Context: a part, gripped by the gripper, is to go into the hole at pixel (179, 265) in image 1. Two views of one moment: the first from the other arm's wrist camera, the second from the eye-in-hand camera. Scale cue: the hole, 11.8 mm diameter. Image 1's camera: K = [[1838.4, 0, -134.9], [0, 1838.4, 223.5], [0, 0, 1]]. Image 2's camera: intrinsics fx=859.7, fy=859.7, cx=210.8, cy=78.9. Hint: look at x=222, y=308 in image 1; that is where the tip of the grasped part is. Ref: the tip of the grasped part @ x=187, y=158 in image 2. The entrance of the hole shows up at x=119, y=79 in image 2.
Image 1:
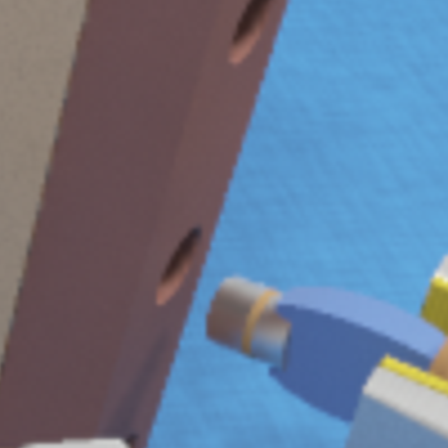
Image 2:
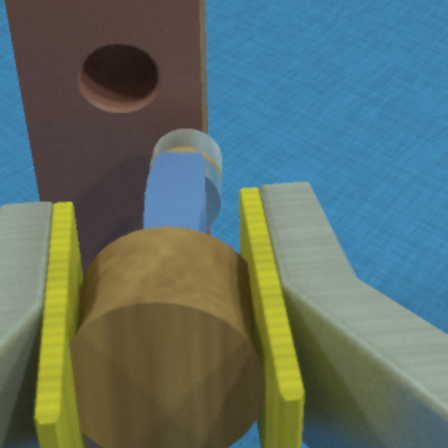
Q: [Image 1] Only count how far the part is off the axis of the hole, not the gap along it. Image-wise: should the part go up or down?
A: Up
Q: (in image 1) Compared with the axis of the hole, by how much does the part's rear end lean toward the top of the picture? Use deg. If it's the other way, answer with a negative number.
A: +6.5
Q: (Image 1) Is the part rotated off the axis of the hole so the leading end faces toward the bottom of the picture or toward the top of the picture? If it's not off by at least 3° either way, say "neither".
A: down
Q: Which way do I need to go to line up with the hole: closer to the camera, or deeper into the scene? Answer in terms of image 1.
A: Closer to the camera.
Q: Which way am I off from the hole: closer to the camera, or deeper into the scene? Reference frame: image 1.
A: Deeper into the scene.
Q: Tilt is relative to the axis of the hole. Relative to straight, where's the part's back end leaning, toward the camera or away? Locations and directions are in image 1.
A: It's leaning toward the camera.
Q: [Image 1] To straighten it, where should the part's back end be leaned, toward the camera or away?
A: It should be leaned away from the camera.
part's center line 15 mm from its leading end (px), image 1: x=312, y=342
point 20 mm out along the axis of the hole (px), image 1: x=303, y=329
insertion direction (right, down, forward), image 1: [-0.81, -0.44, 0.38]
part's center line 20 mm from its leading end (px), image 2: x=179, y=230
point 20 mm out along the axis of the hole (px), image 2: x=112, y=166
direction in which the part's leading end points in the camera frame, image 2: [0.03, -0.40, 0.92]
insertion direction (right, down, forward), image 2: [-0.04, -0.58, 0.82]
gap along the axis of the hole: 5 mm
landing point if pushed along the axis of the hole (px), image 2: x=186, y=136
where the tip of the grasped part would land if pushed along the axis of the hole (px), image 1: x=190, y=292
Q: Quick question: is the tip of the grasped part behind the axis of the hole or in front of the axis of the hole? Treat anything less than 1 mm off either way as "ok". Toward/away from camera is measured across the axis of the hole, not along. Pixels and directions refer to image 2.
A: behind
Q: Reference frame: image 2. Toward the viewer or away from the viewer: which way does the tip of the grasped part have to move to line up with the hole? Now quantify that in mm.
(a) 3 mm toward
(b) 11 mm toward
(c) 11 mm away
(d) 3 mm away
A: b
